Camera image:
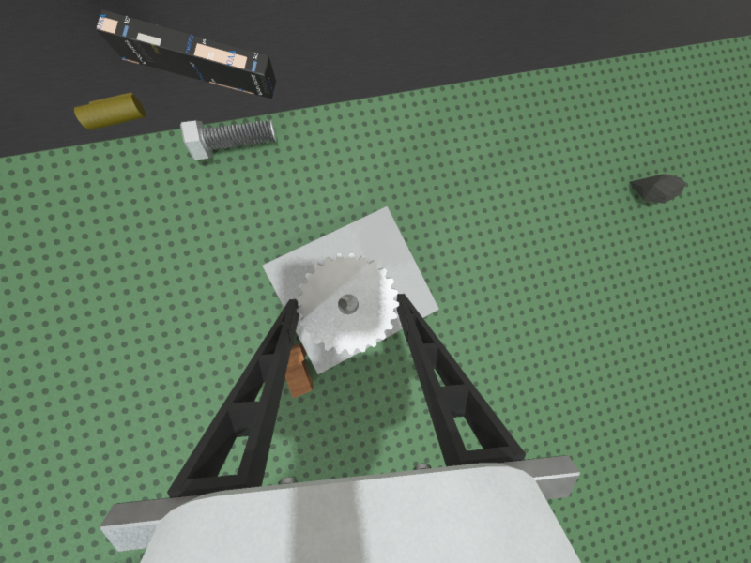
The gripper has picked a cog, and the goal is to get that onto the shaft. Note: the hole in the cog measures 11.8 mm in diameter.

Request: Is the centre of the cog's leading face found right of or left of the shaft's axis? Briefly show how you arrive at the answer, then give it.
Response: Leading end at (348, 301), shaft at (341, 304)
Gap along the axis ≈ 7.1 mm
Pushed straight on, it lands at (347, 301)
Its miss has a component of 6.0 px right
Scale that way ≈ 1.59 px/mm
Offset = 6.0 / 1.59 = 3.8 mm
So: Right
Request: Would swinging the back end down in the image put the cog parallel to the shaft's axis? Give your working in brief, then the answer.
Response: Leading end at (348, 301)
10 mm back along its center line: (348, 303)
If it were straight, that would be at (348, 301)
The difference has a component of 2.4 px down in the image
At about 1.74 px/mm, that's 2.4 / 1.74 = 1.4 mm
Its back end leans asin(1.4 / 10) = 8° that way, so its leading end points up in the image
So: No
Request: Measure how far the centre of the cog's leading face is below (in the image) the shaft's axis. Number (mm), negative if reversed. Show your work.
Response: Leading end at (348, 301), shaft at (341, 304)
Gap along the axis ≈ 7.1 mm
Pushed straight on, it lands at (347, 301)
Its miss has a component of 3.4 px up in the image
Scale that way ≈ 1.59 px/mm
Offset = 3.4 / 1.59 = 2.1 mm
So: -2.1
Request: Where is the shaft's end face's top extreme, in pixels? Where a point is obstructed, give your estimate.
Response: (341, 298)
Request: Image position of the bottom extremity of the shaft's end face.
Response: (341, 310)
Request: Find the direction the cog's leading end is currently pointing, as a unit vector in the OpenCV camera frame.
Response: [-0.10, -0.09, 0.99]
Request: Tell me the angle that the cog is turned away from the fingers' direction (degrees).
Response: 22
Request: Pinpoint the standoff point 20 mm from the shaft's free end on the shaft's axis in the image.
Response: (342, 305)
